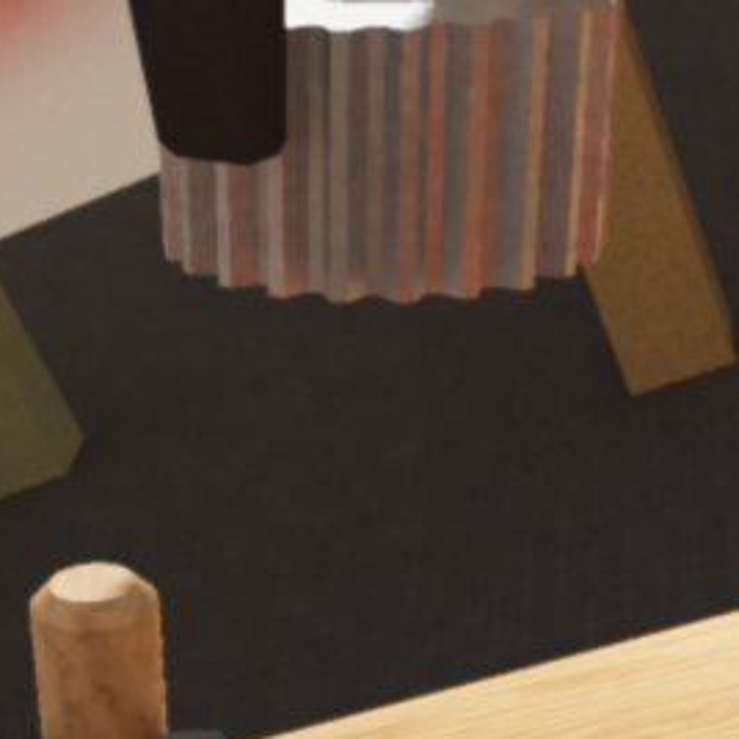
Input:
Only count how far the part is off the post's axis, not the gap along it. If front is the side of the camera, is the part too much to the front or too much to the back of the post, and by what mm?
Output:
Too much to the back, 20.1 mm.
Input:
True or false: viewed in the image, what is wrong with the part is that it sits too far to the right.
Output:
True
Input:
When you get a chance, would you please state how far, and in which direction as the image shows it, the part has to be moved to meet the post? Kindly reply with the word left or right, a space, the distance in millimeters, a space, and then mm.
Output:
left 24.0 mm
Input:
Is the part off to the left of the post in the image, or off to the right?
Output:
It's off to the right.
